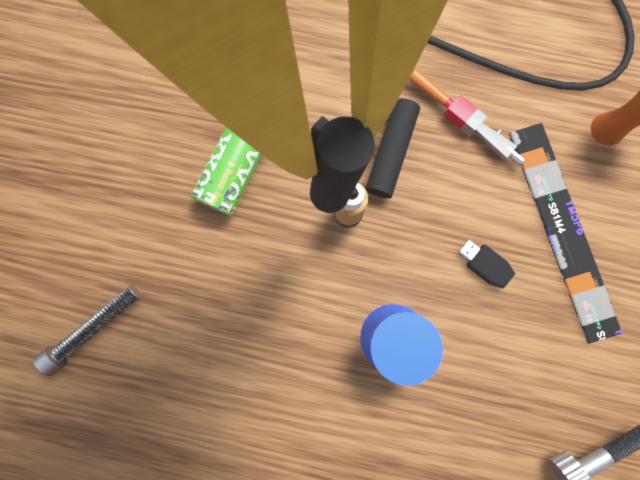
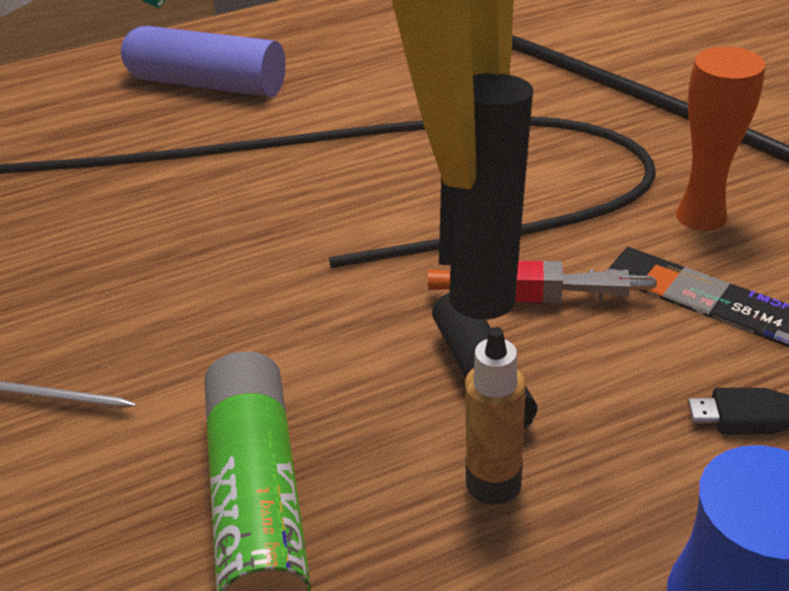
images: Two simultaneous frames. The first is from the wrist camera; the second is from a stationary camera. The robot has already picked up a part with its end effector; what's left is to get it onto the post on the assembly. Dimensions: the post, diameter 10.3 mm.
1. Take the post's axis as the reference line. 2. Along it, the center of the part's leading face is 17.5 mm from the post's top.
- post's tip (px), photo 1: (353, 189)
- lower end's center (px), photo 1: (329, 193)
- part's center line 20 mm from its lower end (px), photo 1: (335, 176)
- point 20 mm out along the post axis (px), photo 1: (355, 176)
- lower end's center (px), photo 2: (481, 300)
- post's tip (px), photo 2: (496, 331)
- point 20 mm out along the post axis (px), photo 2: (497, 261)
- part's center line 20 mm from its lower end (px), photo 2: (487, 216)
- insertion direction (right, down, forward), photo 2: [0.06, 0.76, 0.65]
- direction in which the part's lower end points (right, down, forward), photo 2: [0.00, 0.81, 0.59]
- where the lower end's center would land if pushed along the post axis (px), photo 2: (481, 361)
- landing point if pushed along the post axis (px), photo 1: (329, 203)
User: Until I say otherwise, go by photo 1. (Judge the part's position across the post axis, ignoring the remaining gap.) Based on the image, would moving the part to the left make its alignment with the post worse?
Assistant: Yes
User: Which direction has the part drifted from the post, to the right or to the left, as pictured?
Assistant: It has drifted to the left.
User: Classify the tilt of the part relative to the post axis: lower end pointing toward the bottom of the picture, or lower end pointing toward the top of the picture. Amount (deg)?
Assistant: 2° down
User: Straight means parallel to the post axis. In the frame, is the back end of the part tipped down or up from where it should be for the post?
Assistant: up
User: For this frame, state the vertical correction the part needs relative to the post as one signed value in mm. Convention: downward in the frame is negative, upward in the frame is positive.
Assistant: +5.3 mm
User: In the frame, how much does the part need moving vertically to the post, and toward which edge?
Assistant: 5.3 mm, toward the top edge
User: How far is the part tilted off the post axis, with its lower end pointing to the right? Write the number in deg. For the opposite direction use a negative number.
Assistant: -5
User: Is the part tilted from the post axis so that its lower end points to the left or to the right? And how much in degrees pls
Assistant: 5° left
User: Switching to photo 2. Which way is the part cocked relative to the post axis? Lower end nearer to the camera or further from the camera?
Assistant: nearer
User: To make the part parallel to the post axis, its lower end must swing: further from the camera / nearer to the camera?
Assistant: further
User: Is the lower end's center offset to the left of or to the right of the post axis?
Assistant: left
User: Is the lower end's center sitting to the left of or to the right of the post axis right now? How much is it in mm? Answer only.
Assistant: 3.1 mm left
